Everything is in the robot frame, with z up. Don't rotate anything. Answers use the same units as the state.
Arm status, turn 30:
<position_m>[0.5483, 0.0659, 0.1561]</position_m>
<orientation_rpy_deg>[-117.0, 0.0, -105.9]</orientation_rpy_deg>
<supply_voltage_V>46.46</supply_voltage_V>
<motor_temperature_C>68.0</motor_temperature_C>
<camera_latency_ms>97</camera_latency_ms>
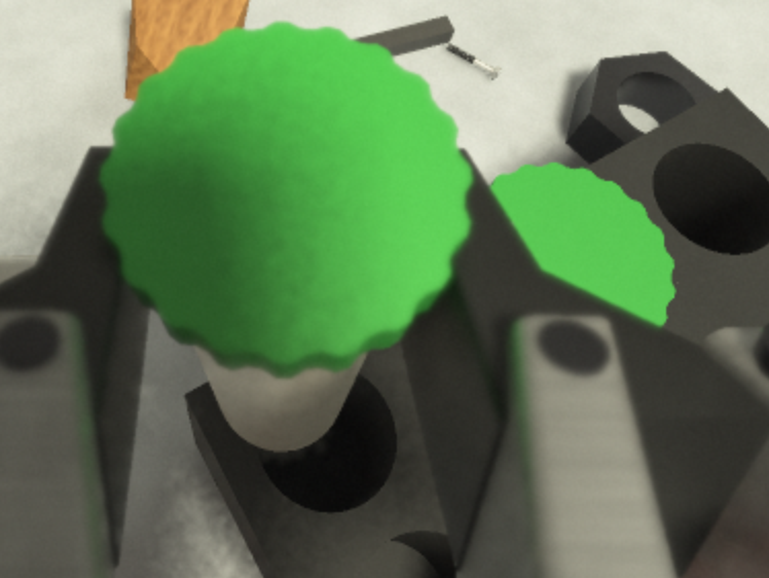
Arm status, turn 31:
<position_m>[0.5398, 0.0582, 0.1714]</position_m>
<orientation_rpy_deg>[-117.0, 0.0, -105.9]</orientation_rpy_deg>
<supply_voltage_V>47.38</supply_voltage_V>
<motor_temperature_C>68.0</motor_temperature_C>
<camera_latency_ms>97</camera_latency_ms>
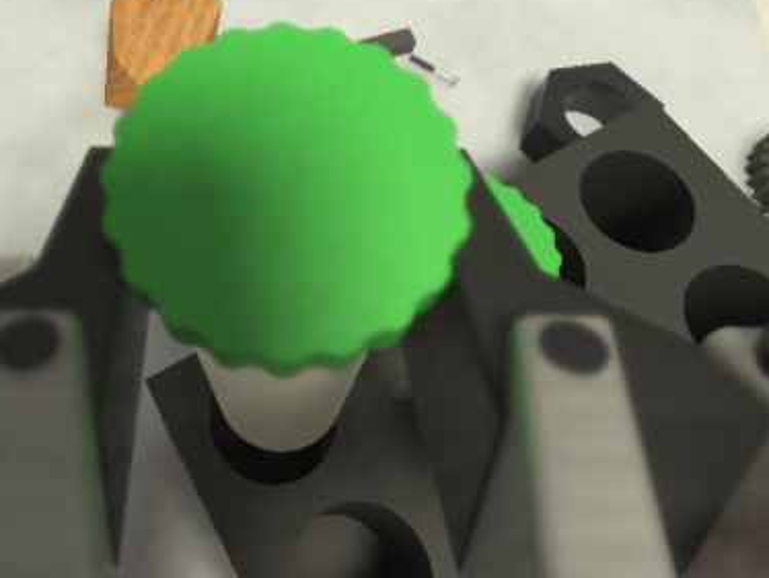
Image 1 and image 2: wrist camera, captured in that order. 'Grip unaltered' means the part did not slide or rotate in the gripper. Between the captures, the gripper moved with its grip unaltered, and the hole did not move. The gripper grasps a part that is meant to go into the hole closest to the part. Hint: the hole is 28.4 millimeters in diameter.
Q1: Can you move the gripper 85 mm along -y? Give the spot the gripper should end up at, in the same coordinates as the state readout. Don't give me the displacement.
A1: [0.5398, -0.0268, 0.1714]
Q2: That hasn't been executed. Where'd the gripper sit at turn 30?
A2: [0.5483, 0.0659, 0.1561]
